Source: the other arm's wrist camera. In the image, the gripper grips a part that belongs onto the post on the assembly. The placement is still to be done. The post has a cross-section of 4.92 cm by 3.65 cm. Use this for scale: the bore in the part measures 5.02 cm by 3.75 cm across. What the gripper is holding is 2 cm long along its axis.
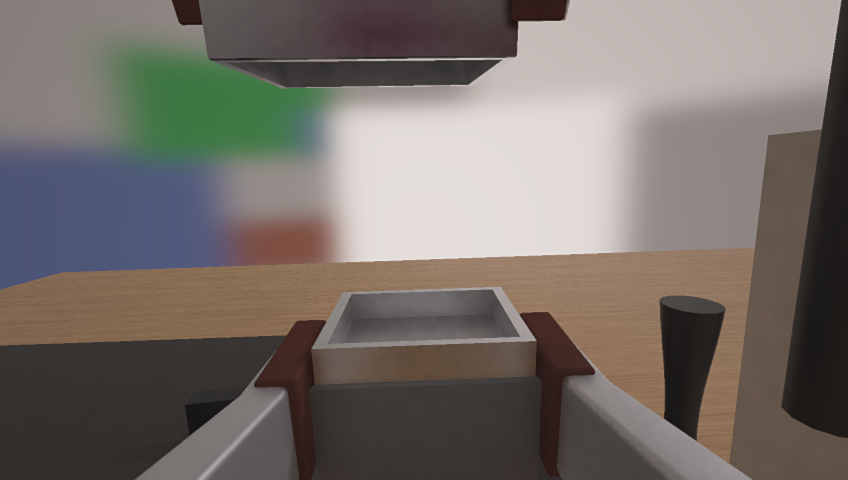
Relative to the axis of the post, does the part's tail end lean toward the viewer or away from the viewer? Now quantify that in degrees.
Toward, 4°

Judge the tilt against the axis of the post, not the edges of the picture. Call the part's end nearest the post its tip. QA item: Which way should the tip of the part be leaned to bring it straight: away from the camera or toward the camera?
The tip should be leaned 4° toward the camera.

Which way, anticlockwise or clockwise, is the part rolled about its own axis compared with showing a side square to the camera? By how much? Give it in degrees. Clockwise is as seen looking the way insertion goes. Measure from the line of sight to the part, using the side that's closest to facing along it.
Clockwise, 3°

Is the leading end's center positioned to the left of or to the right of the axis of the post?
Left

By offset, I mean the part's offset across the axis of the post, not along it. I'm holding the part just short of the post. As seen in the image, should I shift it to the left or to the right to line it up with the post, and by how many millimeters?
To the right, 9.6 mm

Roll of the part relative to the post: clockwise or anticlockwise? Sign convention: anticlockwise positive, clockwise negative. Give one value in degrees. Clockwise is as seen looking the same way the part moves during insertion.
2

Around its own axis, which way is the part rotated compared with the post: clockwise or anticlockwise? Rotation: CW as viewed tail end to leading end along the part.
Anticlockwise

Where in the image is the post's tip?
(423, 312)

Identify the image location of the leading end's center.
(373, 76)

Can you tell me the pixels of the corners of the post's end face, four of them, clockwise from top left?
(343, 292), (500, 286), (536, 340), (311, 349)

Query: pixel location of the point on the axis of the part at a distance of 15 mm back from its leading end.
(370, 2)

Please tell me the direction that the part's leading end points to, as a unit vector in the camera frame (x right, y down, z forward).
[0.02, 0.96, 0.27]

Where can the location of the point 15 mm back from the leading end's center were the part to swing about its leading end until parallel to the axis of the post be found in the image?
(369, 3)

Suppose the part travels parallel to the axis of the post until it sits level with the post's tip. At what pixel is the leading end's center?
(386, 315)
